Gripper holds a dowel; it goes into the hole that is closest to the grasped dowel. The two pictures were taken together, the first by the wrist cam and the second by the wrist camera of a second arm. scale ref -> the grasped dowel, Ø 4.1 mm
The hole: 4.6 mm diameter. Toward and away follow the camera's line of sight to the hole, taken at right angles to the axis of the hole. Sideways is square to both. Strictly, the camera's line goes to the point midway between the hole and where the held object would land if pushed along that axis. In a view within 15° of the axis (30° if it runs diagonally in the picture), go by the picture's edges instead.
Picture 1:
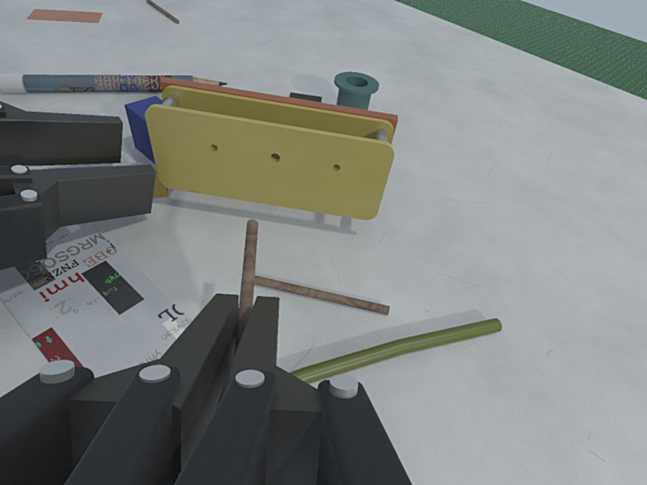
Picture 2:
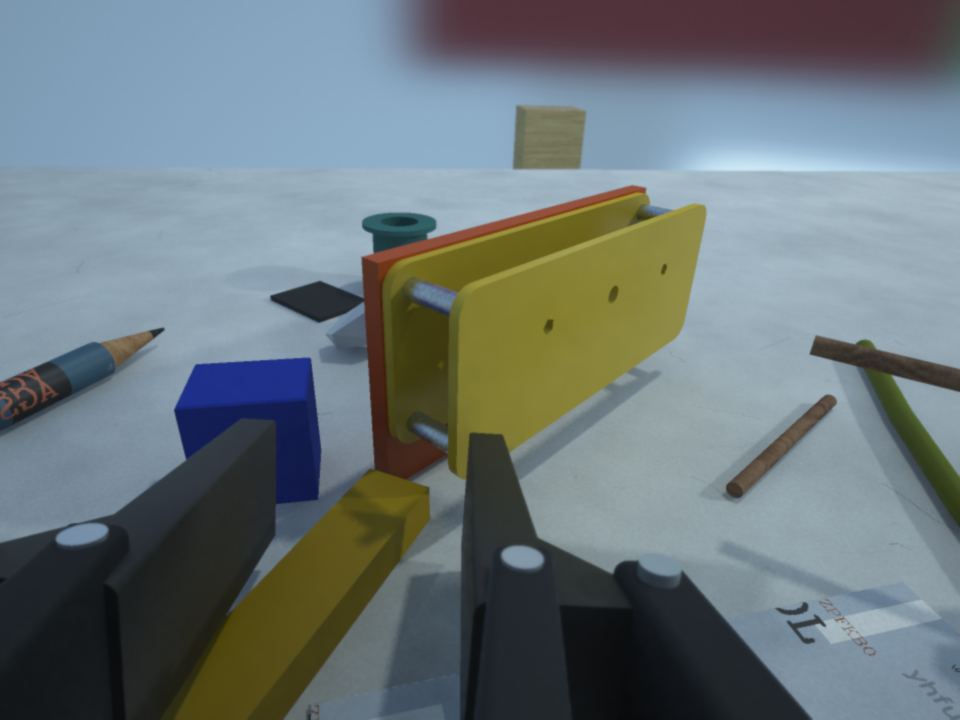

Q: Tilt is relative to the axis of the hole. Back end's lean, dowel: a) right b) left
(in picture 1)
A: a
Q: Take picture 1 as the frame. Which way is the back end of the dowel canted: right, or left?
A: It's canted right.
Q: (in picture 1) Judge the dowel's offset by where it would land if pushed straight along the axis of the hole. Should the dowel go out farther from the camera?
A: Yes
